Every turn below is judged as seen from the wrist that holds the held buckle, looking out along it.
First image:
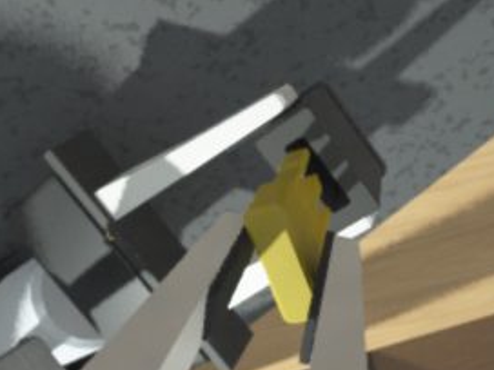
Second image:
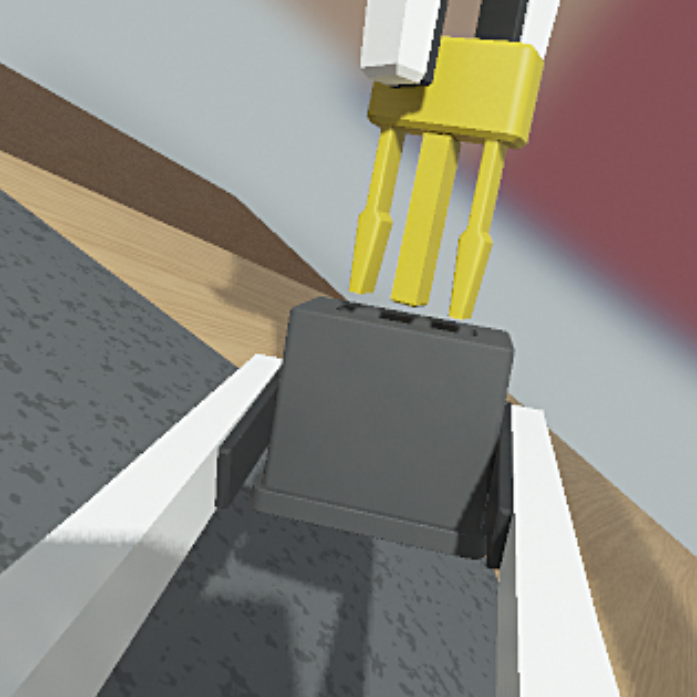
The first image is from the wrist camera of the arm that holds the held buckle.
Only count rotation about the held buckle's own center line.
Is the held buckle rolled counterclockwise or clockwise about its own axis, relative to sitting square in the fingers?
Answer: Counterclockwise
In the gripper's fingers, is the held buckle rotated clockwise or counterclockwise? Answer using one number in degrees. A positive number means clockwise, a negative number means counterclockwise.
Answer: -29
